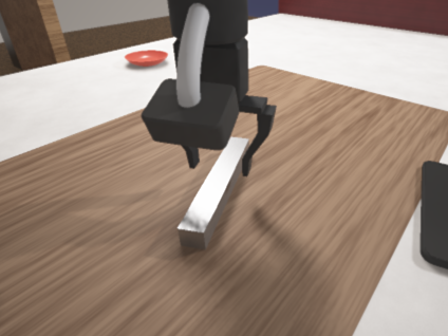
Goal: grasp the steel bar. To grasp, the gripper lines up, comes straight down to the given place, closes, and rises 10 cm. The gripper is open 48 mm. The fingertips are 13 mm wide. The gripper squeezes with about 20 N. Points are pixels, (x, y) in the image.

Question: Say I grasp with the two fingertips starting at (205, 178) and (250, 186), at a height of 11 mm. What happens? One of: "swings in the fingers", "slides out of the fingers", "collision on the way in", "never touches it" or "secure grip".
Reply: secure grip
